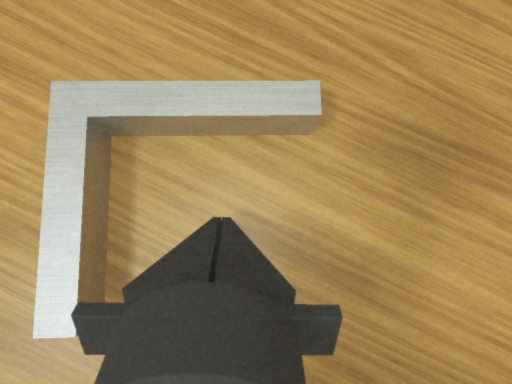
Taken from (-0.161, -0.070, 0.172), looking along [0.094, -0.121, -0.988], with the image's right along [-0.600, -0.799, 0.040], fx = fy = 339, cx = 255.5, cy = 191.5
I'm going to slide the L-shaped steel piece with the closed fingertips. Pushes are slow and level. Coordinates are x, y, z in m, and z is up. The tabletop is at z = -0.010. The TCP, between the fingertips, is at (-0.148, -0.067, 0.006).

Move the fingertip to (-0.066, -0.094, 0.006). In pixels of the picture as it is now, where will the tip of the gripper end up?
(170, 66)

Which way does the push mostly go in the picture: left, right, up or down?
up

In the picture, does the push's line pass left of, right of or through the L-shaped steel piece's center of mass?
Right of it

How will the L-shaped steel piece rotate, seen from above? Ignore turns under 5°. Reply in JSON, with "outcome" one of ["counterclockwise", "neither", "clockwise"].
{"outcome": "counterclockwise"}

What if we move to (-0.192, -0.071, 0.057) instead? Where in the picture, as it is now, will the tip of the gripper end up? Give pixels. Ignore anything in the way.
(300, 315)

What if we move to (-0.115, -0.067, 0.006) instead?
(182, 169)

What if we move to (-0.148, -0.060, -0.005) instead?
(211, 232)

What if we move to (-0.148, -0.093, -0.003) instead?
(262, 195)
